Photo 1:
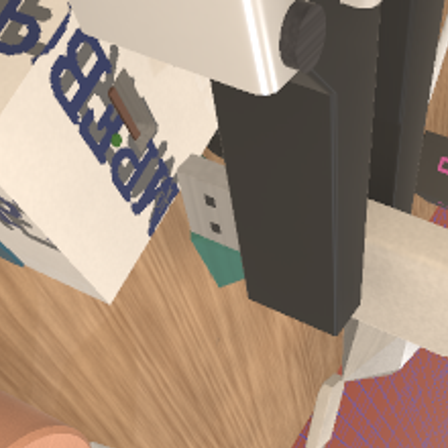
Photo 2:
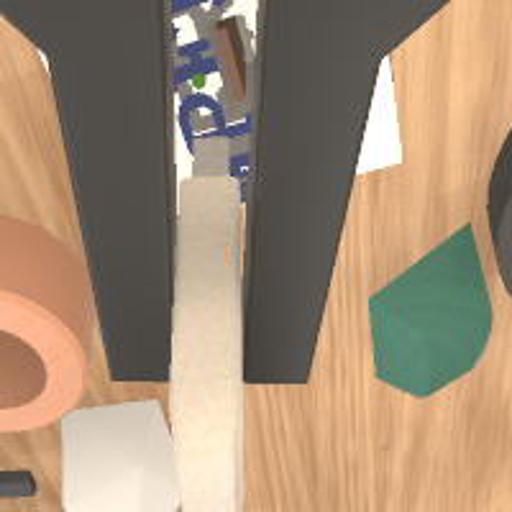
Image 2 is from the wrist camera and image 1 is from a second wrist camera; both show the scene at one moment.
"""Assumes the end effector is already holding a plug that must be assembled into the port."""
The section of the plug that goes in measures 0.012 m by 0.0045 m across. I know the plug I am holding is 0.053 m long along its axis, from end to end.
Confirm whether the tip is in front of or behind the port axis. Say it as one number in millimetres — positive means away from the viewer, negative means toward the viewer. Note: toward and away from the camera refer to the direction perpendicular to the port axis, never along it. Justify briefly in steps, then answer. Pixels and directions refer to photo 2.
Photo 2: tip at [212, 179], port at [237, 67]
Photo 1: tip at [190, 193], port at [133, 111]
Let g be the gap along the axis, d the offset away from photo 2's camera, and s the offset to the right in photo 2
s ≈ -3.3 mm
In photo 2 it looks 12.5 mm out along the axis: 0.49 g + 0.87 d + 0.02 s = 12.5
In photo 1 it looks 10.8 mm out along the axis: 0.8 g + 0.41 d + 0.44 s = 10.8
Solving: g = 11.1 mm, d = 8.2 mm
Answer: +8.2

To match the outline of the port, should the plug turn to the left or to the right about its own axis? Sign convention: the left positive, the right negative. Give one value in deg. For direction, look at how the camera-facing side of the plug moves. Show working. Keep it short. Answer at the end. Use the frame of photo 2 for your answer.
Across its tip, its midline runs from [196, 180] to [229, 178]
Matched to the port, that would run from [196, 183] to [229, 174]
So it's rolled about 15° to the right
Answer: +15

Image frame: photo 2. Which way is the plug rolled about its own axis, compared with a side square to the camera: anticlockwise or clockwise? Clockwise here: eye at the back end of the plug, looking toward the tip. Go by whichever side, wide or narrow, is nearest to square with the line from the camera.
Anticlockwise
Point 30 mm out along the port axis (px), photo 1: [301, 176]
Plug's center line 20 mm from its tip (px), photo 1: [299, 237]
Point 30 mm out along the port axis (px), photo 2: [239, 218]
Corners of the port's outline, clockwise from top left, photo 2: [205, 25], [243, 12], [268, 107], [232, 118]
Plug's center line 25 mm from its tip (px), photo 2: [211, 312]
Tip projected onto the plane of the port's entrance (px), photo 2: [213, 128]
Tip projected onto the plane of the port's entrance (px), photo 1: [133, 170]

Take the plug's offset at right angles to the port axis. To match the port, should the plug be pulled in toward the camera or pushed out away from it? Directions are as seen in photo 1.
Pulled in

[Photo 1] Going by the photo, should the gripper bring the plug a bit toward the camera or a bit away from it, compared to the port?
A bit toward the camera, 3.5 mm.
